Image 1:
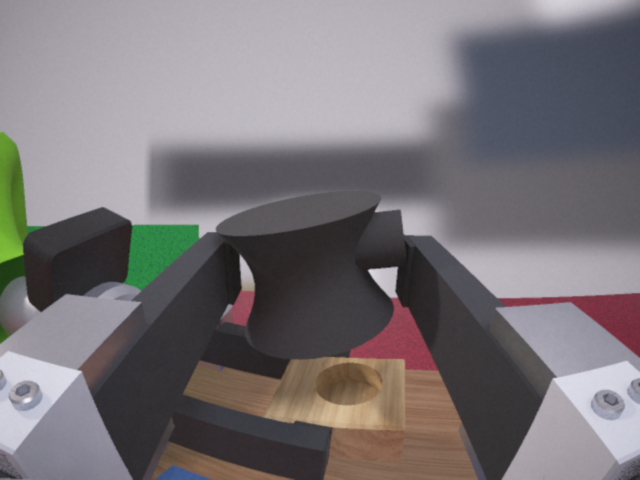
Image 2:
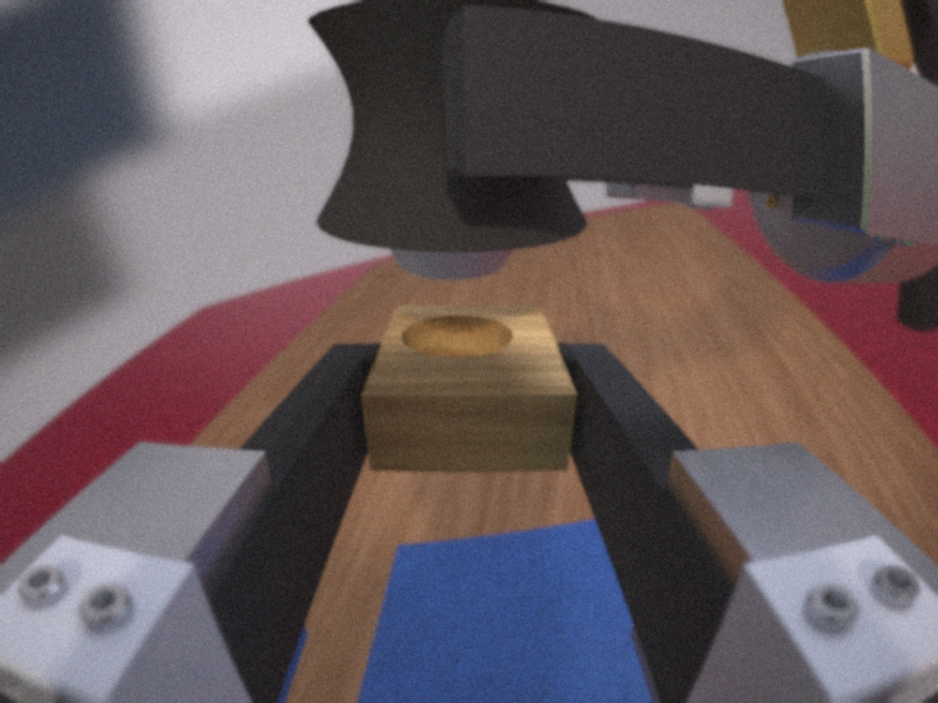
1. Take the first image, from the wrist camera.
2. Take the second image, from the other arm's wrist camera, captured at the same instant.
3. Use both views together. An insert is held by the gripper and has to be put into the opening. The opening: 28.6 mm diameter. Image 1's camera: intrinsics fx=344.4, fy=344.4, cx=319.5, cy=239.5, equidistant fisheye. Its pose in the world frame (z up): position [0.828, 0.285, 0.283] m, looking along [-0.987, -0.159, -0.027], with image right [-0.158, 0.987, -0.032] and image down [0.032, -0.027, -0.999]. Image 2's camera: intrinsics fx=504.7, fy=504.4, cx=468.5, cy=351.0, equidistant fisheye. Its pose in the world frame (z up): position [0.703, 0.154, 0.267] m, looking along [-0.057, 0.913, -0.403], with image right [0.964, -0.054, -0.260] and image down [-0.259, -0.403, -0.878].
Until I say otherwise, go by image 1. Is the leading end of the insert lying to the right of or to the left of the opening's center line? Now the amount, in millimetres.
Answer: 9.3 mm left
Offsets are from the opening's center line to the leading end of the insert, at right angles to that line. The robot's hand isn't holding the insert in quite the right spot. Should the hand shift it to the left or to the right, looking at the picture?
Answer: It should shift it to the right.
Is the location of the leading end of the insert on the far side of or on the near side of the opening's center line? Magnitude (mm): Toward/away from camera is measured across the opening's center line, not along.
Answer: 2.7 mm to the far side
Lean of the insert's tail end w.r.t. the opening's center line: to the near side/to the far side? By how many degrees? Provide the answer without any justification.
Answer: 0°
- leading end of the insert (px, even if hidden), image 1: [323, 338]
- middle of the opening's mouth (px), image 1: [348, 382]
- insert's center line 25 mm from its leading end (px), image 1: [311, 282]
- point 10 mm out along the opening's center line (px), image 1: [347, 364]
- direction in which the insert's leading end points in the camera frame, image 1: [0.17, 0.94, 0.28]
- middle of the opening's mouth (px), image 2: [457, 334]
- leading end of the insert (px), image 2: [451, 260]
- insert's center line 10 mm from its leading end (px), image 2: [451, 217]
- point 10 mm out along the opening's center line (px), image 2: [456, 296]
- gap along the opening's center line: 21.7 mm
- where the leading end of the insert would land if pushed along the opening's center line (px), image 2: [452, 349]
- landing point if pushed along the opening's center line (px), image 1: [326, 379]
